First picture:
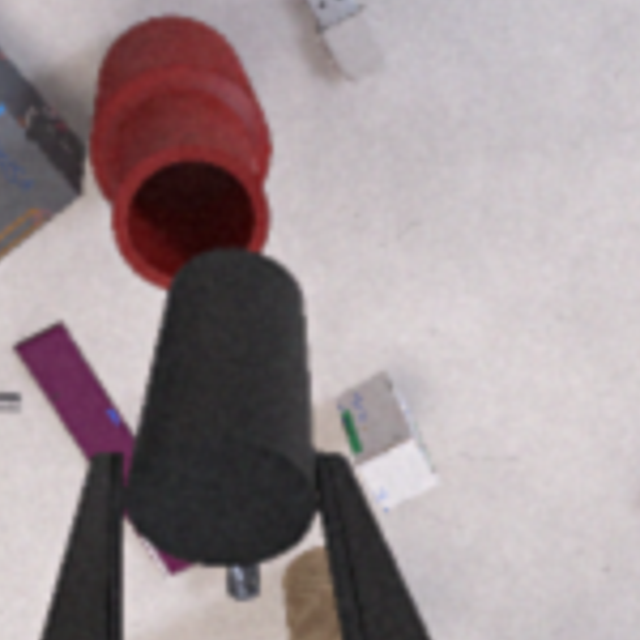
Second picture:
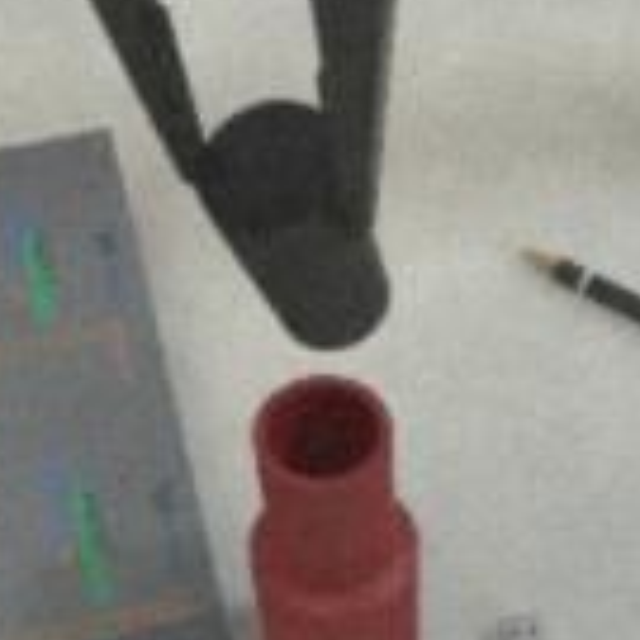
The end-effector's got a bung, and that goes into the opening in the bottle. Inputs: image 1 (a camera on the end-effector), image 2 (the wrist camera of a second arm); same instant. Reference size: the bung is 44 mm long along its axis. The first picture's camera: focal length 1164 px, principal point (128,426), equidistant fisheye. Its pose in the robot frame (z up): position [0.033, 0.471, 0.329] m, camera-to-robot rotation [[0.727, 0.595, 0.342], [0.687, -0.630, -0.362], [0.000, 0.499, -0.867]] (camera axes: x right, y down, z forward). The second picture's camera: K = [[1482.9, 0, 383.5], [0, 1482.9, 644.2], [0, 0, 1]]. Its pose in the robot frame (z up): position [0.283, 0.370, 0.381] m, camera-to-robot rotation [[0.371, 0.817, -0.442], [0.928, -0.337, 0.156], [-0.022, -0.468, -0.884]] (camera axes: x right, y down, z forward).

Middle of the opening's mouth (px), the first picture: (191,221)
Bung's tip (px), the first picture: (235,305)
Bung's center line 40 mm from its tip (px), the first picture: (221,486)
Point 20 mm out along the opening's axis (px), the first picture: (196,259)
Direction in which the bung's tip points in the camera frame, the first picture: [0.11, -0.69, 0.72]
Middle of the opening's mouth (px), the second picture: (322,431)
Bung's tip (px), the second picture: (334,300)
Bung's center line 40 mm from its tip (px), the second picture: (274,178)
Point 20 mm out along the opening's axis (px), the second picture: (316,374)
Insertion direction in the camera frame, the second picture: [0.02, 0.47, 0.88]
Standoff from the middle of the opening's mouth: 43.8 mm
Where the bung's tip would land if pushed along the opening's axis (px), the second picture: (344,433)
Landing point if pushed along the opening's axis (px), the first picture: (216,214)

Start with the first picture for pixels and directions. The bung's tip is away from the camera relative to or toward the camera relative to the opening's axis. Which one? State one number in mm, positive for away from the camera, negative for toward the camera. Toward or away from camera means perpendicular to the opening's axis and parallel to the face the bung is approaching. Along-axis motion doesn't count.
-0.5

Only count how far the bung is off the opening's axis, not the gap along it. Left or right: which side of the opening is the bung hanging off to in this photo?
right

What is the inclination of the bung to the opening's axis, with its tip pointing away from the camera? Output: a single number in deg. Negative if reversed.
-12.5

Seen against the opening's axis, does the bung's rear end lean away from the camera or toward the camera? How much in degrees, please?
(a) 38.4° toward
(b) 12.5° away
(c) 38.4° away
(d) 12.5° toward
b

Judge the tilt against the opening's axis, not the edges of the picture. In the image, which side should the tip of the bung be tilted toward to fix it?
Left

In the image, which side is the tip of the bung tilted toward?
Right

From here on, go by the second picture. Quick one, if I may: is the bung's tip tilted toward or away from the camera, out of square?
Away

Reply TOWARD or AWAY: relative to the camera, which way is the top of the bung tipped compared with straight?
TOWARD
